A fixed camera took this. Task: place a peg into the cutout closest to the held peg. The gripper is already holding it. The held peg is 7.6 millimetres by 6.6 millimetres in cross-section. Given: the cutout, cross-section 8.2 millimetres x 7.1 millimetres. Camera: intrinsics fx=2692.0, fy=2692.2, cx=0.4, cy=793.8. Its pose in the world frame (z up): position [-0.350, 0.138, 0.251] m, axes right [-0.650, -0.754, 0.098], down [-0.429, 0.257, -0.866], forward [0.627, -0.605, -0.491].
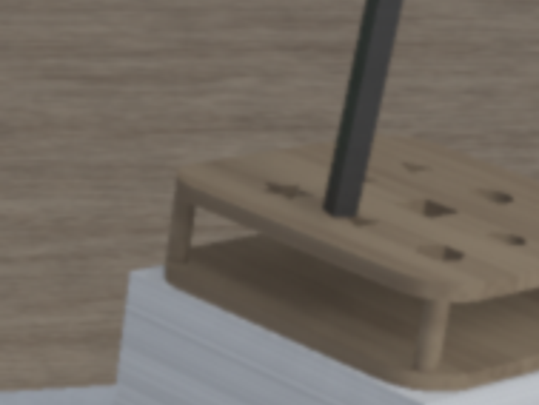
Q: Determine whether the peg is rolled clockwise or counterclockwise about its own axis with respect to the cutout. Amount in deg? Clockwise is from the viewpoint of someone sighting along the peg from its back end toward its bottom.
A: Hard to tell from this view: probably between 14 degrees clockwise and 23 degrees counterclockwise. A closer look or another angle would help.
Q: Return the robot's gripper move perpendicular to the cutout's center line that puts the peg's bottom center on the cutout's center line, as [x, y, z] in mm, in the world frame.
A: [-4.0, -3.2, 0.0]
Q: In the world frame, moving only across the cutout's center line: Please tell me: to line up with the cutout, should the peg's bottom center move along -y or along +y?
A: -y
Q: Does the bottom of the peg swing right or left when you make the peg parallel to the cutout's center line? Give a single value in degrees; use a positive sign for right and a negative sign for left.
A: 3
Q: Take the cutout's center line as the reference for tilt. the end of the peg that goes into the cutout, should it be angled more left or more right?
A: right
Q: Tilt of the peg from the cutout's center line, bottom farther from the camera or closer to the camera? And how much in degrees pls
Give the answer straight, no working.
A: Closer, 6 degrees
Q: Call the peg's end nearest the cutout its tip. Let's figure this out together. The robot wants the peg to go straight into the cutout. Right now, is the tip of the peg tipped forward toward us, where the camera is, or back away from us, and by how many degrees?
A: Forward toward us, 6 degrees.
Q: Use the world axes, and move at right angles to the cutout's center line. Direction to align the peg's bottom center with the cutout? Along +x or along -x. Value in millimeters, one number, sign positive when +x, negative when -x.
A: -4.0
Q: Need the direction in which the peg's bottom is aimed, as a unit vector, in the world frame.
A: [-0.03, 0.11, -0.99]
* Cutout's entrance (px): (361, 220)
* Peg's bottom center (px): (337, 214)
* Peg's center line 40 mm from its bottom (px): (378, 18)
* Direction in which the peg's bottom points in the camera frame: [-0.16, 0.90, 0.40]
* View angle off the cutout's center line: 73 degrees
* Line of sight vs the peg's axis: 80 degrees
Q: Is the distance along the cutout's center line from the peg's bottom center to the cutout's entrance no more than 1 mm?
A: Yes
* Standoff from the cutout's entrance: 0.5 mm
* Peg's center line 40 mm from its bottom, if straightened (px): (369, 20)
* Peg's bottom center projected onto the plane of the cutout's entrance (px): (336, 217)
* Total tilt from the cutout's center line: 7 degrees
